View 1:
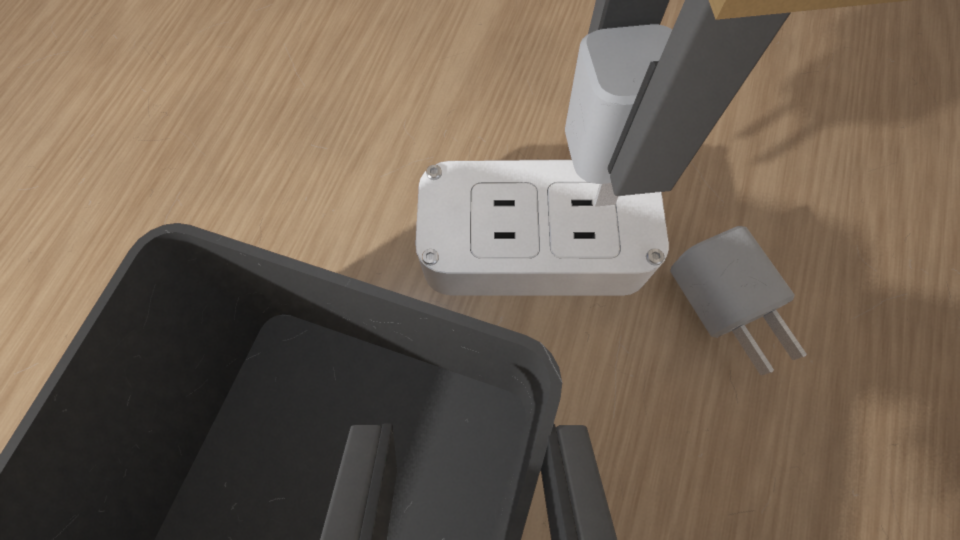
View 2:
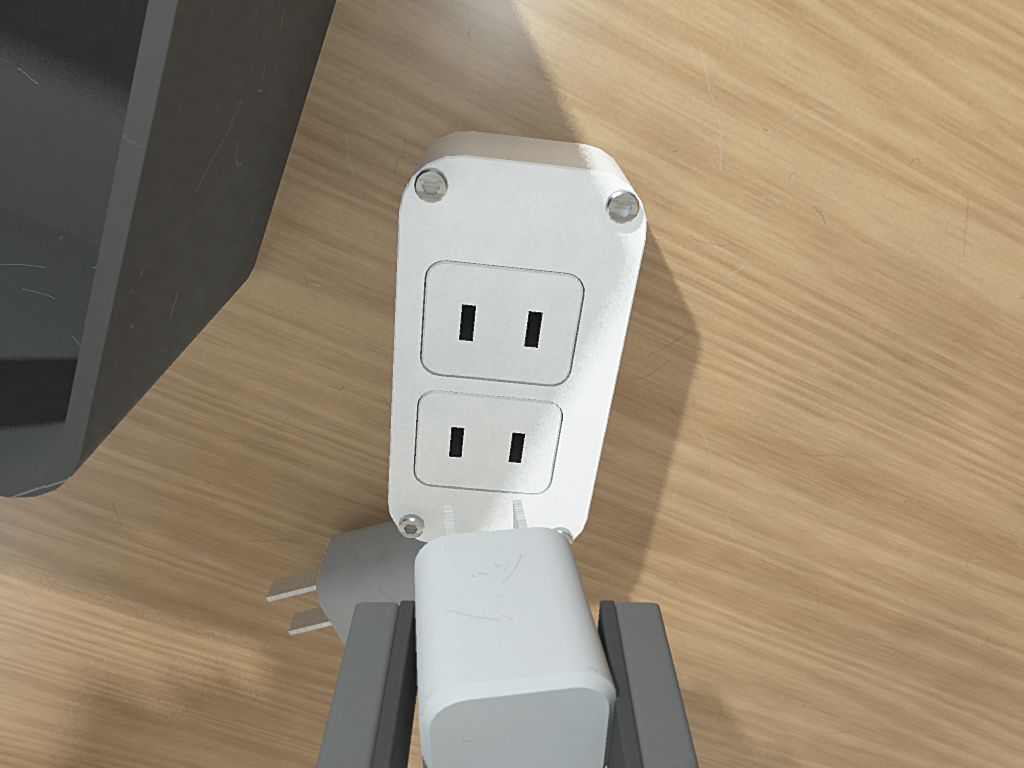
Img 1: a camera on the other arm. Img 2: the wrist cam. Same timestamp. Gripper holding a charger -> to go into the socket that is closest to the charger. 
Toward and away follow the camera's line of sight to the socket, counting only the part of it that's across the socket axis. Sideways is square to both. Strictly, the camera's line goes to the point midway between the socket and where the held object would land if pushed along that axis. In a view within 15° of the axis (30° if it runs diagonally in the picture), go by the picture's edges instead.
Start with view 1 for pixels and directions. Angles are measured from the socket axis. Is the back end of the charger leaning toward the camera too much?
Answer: No
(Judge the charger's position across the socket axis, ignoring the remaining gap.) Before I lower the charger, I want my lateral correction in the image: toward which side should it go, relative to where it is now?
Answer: The left.
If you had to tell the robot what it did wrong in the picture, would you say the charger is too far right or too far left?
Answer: I'd say it's too far right.
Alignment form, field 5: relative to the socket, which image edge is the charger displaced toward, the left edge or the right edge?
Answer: Right edge
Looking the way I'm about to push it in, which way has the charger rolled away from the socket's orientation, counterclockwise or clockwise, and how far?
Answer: Counterclockwise, 6°.
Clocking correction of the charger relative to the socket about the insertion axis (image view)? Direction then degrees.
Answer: CW 6 deg
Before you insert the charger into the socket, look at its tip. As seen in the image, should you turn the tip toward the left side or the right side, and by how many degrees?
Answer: The left side, 3 degrees
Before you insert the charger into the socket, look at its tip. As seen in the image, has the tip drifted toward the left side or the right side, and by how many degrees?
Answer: The right side, 3 degrees
